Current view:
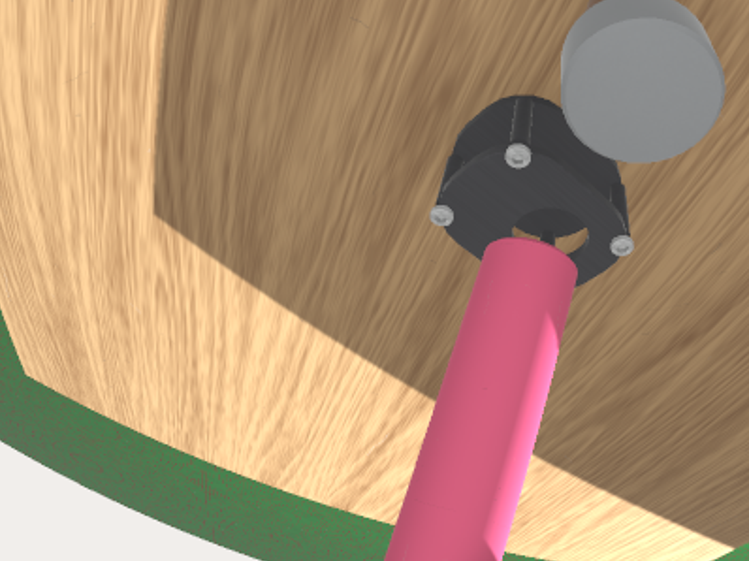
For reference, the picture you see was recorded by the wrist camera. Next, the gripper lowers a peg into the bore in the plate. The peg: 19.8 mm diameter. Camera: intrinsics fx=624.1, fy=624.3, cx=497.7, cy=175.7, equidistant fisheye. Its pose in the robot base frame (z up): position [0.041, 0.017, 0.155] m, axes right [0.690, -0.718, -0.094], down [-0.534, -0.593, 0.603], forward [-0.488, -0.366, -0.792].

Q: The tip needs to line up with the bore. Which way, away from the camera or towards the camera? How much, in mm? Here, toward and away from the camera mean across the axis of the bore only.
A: away, 24.9 mm
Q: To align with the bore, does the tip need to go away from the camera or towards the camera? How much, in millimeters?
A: away, 24.9 mm
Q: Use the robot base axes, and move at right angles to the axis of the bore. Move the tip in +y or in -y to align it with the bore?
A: -y
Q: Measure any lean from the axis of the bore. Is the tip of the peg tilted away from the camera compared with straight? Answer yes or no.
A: no
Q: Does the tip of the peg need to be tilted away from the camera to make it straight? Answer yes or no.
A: yes
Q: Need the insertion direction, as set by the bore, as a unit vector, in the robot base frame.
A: [0.00, 0.00, -1.00]
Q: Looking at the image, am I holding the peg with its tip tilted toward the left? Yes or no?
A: No
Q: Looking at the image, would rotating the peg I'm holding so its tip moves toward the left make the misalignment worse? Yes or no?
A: No
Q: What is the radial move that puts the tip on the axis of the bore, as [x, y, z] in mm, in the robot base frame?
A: [-15.1, -20.1, 0.0]
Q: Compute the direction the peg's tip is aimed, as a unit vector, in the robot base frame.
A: [0.35, 0.09, -0.93]
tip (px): (532, 258)
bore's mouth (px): (550, 237)
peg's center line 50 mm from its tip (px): (463, 493)
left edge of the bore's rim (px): (511, 235)
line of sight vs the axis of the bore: 43°
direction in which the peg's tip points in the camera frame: [0.27, -0.80, 0.53]
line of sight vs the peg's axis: 64°
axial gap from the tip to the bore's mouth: 33.7 mm
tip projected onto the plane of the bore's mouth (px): (539, 163)
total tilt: 21°
